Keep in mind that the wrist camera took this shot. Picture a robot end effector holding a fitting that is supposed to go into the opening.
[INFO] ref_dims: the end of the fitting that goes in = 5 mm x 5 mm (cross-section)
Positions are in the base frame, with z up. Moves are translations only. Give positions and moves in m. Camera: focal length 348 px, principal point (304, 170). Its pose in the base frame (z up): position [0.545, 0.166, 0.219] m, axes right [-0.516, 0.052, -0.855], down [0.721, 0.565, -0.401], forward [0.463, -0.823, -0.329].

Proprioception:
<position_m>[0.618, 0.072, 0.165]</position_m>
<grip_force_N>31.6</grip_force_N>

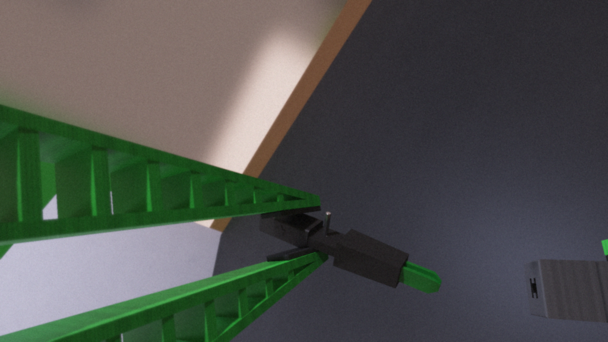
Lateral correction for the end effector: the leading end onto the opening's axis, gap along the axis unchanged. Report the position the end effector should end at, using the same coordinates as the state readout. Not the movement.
[0.617, 0.072, 0.166]
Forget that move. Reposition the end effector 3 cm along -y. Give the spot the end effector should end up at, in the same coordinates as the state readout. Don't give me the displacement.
[0.618, 0.042, 0.165]
